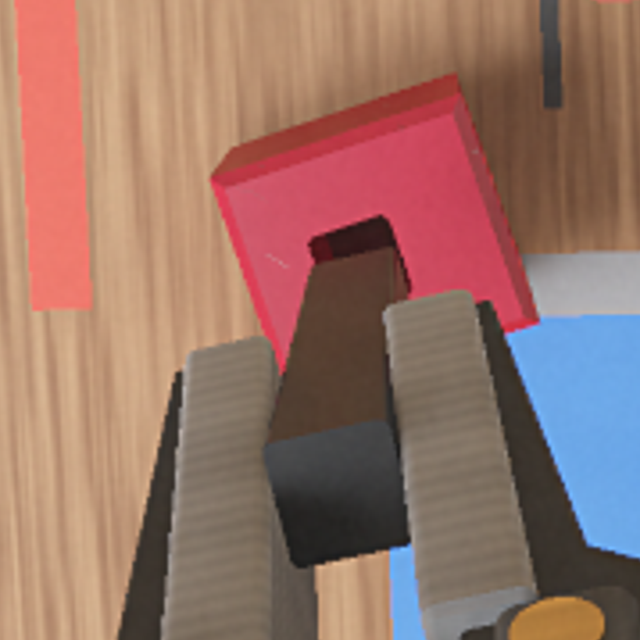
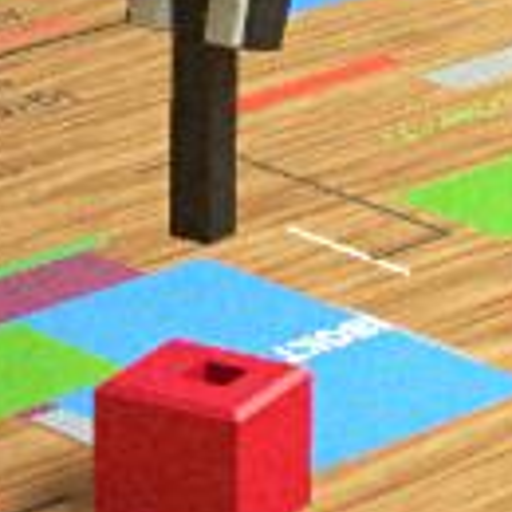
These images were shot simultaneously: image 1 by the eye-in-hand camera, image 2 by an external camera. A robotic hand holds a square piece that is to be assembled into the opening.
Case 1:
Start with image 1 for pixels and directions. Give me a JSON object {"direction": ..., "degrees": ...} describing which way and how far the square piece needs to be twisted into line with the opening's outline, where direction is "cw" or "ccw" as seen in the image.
{"direction": "ccw", "degrees": 5}
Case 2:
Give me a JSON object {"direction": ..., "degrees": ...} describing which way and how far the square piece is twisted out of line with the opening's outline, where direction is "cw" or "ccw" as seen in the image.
{"direction": "cw", "degrees": 5}
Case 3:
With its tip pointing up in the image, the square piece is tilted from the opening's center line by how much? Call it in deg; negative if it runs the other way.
1
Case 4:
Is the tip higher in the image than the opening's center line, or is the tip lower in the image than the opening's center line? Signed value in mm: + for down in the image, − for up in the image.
-1.7
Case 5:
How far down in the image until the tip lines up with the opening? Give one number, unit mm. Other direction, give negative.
1.7
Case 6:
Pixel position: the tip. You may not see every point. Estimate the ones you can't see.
(362, 299)
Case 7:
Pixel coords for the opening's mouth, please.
(360, 266)
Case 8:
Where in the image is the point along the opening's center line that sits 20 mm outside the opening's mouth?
(353, 311)
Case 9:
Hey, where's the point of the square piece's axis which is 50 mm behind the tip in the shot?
(340, 491)
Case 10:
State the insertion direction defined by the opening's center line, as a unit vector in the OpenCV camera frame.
[0.12, -0.05, 0.99]
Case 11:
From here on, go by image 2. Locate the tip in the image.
(202, 234)
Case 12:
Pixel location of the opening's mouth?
(215, 373)
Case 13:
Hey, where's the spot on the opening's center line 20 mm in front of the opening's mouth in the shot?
(214, 252)
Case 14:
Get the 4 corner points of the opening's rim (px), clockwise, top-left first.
(178, 376), (205, 359), (251, 369), (224, 387)
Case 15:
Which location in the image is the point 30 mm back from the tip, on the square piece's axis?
(204, 45)
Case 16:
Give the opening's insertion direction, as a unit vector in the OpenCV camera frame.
[-0.02, 0.90, 0.43]
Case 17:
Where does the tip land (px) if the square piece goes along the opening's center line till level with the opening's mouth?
(203, 374)
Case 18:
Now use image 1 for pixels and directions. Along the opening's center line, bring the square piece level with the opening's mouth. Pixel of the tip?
(369, 249)
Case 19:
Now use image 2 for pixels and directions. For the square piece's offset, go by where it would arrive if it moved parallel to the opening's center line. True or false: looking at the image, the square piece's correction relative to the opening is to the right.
True
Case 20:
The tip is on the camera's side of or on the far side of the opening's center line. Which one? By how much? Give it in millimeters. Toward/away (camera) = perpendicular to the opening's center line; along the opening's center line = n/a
Camera's side, 0.5 mm
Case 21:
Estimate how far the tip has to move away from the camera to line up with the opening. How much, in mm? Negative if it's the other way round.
0.5
